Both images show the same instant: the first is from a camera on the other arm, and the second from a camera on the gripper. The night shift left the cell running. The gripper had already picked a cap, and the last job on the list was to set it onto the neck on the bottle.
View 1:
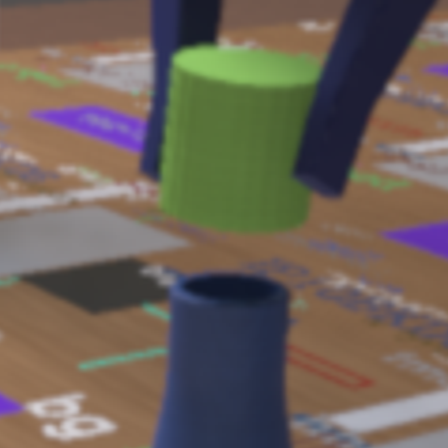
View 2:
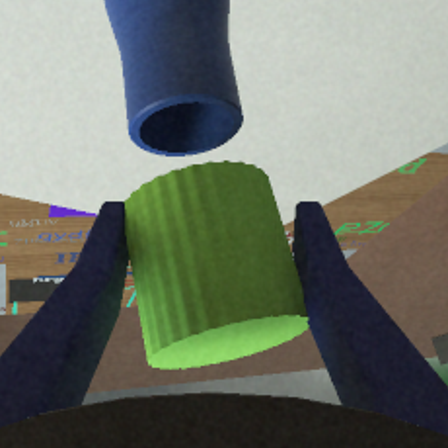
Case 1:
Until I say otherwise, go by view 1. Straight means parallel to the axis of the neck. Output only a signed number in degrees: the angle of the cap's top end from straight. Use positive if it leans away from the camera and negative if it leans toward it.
-3.1
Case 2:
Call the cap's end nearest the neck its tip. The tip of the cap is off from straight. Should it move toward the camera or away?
toward
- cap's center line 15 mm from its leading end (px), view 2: (215, 279)
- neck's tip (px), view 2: (186, 128)
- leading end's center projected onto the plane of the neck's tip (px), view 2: (186, 129)
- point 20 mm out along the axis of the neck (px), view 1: (236, 178)
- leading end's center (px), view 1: (233, 209)
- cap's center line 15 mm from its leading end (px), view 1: (243, 126)
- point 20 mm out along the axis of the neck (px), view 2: (200, 227)
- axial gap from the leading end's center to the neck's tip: 14.5 mm
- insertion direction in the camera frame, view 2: [-0.14, -0.86, 0.49]
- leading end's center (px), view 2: (196, 199)
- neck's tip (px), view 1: (230, 287)
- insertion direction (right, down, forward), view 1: [-0.01, 0.94, 0.35]
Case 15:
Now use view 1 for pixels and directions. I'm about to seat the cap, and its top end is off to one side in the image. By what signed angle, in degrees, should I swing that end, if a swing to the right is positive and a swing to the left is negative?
-3.7°
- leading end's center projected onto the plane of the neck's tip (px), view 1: (229, 287)
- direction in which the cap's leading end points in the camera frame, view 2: [-0.23, -0.85, 0.48]
